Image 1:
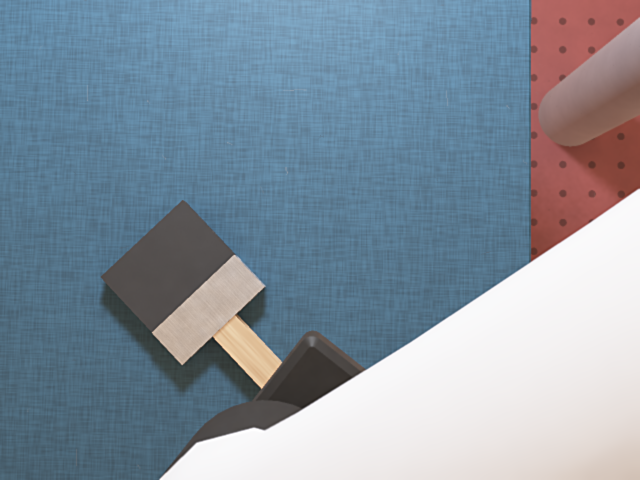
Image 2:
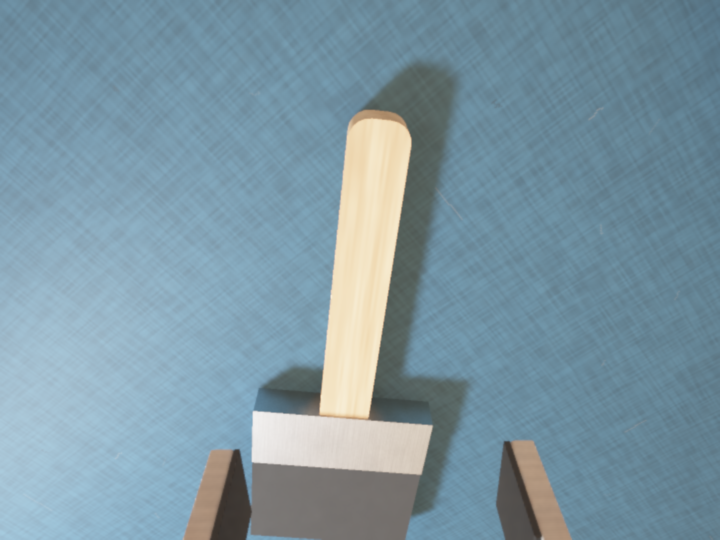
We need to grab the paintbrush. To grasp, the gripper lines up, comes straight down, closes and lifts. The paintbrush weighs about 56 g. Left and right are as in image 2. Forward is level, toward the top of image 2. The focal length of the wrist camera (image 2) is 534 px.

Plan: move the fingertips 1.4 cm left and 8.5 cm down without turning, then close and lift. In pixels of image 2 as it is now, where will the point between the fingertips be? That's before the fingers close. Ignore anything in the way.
(323, 270)

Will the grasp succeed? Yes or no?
Yes

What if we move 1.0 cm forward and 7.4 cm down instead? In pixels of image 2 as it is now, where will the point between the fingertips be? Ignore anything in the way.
(366, 257)

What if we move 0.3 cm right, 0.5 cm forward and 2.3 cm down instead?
(384, 377)

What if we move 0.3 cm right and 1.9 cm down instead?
(385, 409)

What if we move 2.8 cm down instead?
(369, 383)
